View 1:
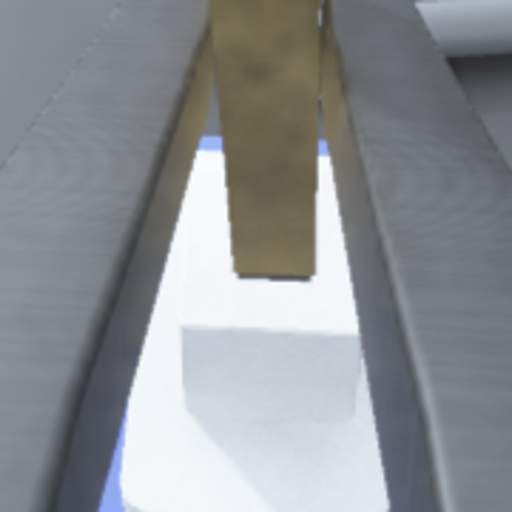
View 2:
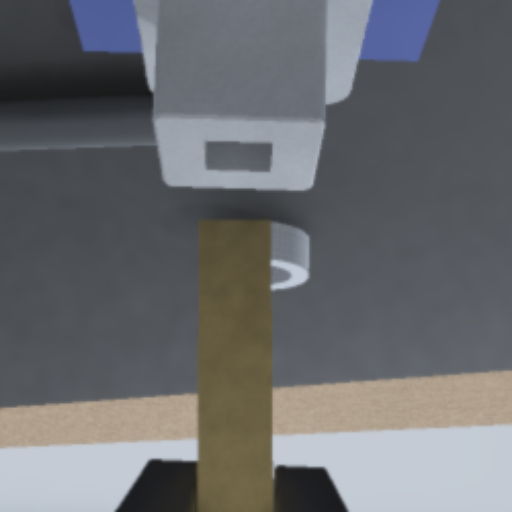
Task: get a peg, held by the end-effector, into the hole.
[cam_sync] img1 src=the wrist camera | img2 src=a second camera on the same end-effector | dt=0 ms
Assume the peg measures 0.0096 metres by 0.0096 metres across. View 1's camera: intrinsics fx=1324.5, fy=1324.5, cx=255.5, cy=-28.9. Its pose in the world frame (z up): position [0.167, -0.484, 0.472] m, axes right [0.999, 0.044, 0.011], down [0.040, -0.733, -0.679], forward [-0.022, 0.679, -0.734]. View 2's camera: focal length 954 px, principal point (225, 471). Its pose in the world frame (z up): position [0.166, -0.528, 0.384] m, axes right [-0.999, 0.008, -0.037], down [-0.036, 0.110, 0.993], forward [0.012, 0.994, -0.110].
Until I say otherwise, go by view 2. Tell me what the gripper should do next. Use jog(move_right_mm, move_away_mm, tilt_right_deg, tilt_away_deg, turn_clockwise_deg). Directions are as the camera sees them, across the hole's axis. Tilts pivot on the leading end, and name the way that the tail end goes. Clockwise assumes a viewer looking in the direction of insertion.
jog(0.1, 7.4, -2, 2, 0)
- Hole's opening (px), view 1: (275, 247)
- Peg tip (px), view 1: (275, 237)
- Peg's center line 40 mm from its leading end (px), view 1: (269, 24)
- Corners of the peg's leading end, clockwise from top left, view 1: (237, 200), (317, 202), (316, 275), (232, 273)
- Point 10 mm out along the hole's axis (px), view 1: (277, 204)
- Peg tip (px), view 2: (234, 233)
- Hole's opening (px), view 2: (238, 156)
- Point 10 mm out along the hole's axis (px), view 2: (235, 222)
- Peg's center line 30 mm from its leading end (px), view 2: (235, 448)
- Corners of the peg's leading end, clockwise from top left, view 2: (198, 219), (271, 219), (268, 247), (201, 247)
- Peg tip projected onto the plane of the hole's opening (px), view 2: (238, 133)
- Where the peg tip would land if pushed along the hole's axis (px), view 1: (273, 299)
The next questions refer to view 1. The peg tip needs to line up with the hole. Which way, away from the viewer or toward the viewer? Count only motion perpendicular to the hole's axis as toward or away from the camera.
Away
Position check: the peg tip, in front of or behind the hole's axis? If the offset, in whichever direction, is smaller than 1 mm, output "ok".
In front
